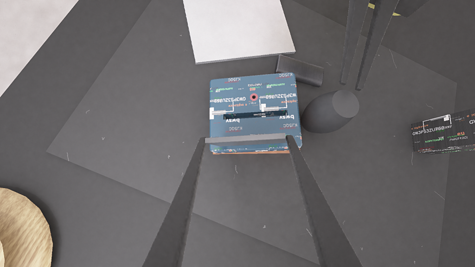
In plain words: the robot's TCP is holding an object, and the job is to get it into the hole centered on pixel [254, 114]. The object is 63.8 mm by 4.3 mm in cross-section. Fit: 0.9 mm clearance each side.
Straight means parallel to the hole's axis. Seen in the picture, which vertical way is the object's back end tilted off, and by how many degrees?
Down, 3.8°
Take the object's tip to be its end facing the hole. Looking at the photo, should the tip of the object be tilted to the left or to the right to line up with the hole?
To the left.
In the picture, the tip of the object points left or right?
right
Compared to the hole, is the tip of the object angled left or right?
Right.
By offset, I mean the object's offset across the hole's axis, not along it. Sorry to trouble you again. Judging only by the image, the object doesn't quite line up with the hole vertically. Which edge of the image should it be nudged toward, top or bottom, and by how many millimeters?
Top, 29.7 mm
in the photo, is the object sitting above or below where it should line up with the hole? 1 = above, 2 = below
2
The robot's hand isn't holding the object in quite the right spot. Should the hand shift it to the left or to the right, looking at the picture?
It should shift it to the right.
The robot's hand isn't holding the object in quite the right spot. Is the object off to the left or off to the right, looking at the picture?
It's off to the left.
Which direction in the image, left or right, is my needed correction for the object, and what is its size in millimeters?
Right, 3.2 mm
